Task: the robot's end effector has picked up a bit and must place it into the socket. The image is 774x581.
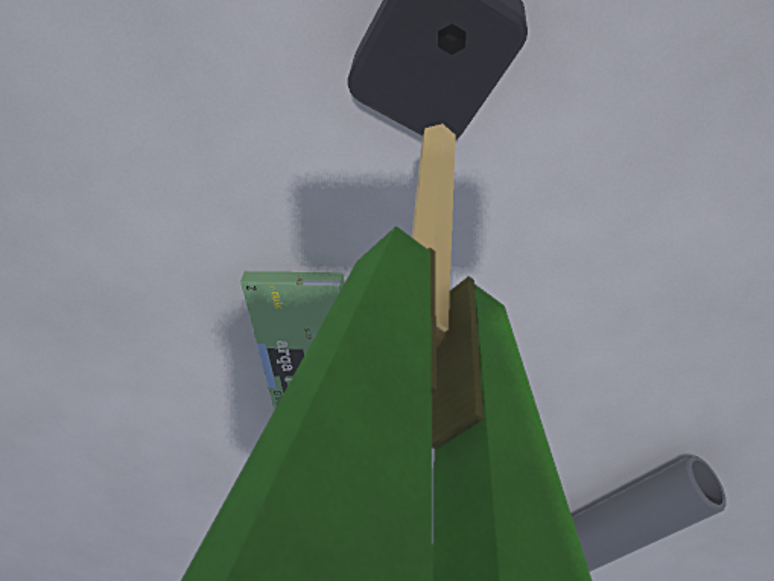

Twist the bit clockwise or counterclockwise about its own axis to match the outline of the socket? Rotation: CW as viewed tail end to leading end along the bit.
Counterclockwise
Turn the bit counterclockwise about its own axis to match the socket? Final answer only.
Yes
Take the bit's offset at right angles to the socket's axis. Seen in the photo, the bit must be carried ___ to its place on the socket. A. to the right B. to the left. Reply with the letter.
A
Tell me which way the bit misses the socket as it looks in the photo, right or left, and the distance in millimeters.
Left, 1.5 millimeters
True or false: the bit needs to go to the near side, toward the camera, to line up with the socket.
True
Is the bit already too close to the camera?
No
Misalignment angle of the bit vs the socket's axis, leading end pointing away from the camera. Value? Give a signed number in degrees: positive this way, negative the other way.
0.0
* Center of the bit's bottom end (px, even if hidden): (438, 138)
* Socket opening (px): (451, 39)
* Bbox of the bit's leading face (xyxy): [424, 125, 452, 151]
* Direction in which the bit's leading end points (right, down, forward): [0.04, -0.68, 0.73]
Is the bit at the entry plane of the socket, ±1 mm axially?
No
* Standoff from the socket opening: 44.1 mm
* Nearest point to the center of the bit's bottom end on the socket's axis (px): (446, 128)
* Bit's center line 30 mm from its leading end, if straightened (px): (432, 226)
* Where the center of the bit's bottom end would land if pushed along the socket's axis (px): (445, 48)
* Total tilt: 0.0°
